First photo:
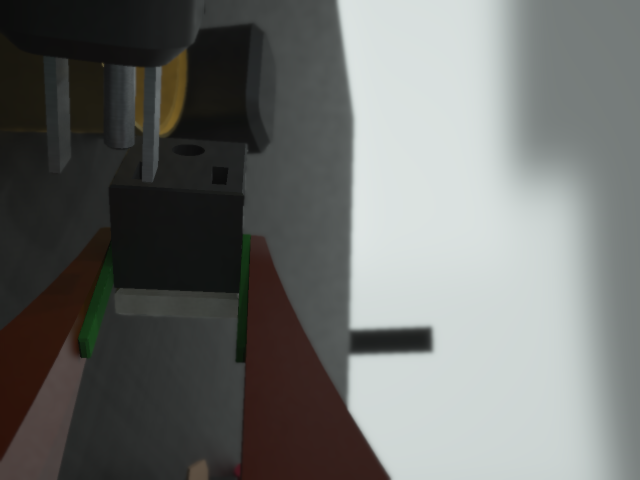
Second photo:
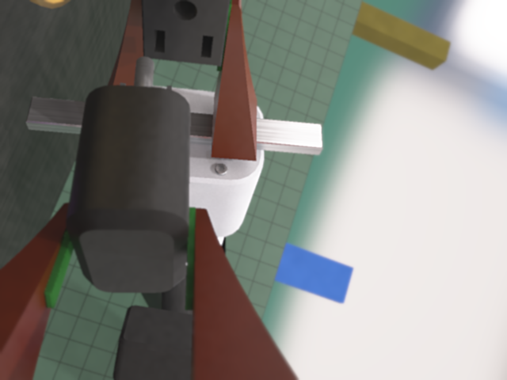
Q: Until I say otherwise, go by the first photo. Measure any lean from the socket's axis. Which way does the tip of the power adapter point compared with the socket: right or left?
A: Left
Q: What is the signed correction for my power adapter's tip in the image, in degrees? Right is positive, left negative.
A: 3°
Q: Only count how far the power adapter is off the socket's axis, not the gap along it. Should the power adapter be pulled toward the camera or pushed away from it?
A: pushed
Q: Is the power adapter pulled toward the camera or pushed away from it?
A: pulled
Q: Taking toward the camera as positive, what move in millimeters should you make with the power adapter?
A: -12 mm
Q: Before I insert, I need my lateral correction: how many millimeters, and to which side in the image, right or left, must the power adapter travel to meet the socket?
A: 12 mm, right
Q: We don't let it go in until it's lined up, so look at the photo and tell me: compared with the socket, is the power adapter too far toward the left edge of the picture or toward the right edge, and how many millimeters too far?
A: Toward the left edge, 12 mm
